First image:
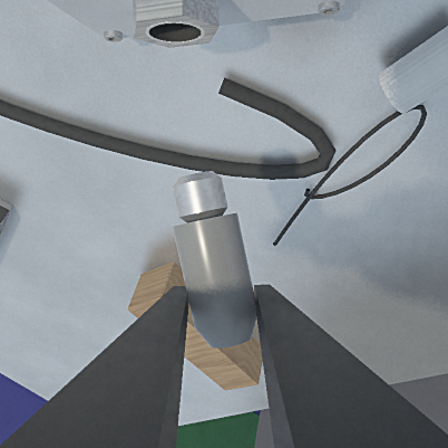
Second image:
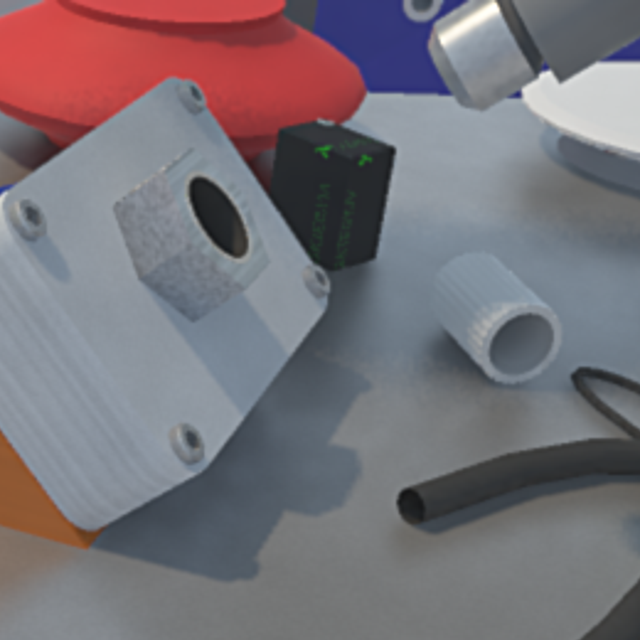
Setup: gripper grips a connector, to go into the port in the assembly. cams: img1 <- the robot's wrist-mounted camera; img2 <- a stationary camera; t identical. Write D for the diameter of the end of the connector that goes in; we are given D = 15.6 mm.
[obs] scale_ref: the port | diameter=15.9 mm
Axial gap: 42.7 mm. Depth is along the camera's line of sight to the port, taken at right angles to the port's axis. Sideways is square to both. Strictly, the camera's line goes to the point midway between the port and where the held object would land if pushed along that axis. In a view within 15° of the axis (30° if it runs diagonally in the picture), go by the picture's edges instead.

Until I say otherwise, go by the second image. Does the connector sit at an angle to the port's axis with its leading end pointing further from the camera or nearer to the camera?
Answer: nearer

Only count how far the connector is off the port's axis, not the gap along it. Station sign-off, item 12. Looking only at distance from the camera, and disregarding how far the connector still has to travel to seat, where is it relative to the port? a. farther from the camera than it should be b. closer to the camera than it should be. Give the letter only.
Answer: a

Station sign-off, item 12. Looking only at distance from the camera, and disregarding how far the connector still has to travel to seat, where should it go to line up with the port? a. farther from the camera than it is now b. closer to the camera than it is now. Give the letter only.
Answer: b
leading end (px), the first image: (195, 175)
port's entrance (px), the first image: (175, 32)
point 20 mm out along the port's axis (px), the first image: (176, 100)
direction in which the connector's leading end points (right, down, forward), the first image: [-0.21, -0.98, -0.07]
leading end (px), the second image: (445, 76)
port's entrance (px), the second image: (218, 217)
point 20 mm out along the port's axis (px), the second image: (313, 153)
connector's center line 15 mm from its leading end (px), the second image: (534, 20)
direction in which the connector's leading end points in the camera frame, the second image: [-0.79, 0.42, 0.44]
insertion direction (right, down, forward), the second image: [-0.70, 0.38, 0.61]
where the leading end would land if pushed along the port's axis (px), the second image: (234, 218)
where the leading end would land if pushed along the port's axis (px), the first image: (192, 33)
